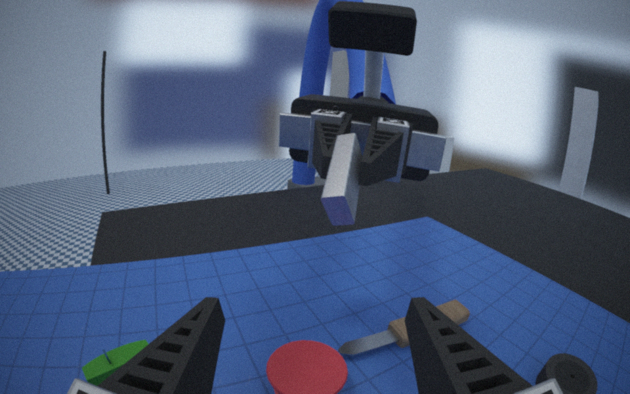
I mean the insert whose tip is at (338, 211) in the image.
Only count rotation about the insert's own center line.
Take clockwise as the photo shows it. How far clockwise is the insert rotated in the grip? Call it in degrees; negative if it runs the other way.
-17.7
